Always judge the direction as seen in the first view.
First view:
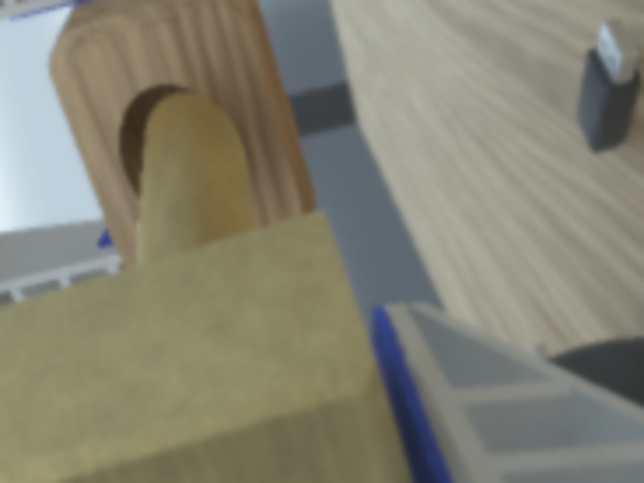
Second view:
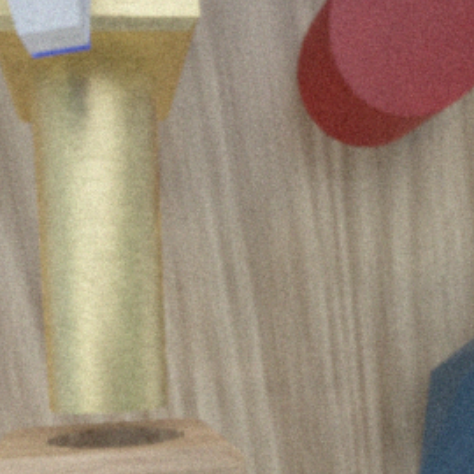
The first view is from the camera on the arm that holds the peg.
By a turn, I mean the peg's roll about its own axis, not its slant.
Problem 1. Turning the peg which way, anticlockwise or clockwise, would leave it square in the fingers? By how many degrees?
14 degrees clockwise
